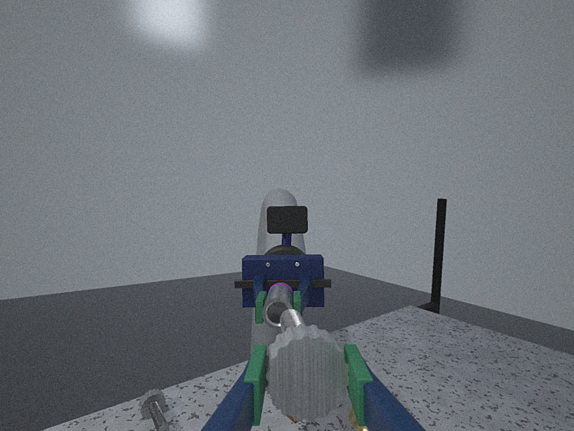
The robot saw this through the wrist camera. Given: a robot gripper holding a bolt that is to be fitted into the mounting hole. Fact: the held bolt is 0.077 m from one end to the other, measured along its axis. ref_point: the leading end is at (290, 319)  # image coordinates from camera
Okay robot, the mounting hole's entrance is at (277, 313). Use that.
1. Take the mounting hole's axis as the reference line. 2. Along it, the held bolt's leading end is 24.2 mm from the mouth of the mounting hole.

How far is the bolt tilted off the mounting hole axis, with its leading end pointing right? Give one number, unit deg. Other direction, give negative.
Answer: -7
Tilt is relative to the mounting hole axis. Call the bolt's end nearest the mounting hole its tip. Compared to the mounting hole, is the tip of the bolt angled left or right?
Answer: Left.
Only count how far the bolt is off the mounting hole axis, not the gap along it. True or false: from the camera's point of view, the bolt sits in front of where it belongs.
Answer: True
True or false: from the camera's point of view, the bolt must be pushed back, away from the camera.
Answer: True
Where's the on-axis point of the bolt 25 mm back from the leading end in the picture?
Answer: (294, 333)
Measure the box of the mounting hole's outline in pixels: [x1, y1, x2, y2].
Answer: [266, 302, 288, 324]
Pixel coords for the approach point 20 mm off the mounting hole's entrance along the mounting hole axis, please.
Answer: (276, 322)
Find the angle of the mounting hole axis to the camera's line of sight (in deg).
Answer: 18
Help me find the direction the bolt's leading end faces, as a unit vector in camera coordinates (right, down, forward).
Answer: [-0.09, 0.01, 1.00]
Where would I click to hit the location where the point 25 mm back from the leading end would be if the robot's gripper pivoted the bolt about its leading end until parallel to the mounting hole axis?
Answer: (290, 333)
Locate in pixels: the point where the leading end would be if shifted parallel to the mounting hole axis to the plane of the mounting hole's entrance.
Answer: (290, 309)
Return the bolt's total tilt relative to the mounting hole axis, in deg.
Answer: 7
